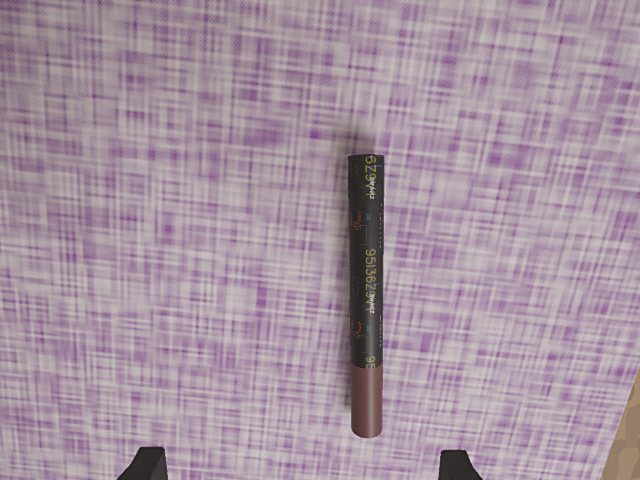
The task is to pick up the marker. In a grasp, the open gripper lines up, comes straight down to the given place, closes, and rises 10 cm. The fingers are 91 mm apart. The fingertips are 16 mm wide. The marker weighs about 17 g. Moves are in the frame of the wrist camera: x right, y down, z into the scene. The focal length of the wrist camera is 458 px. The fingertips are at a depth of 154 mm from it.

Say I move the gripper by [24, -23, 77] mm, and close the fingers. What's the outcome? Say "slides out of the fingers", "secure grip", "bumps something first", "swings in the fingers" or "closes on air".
secure grip
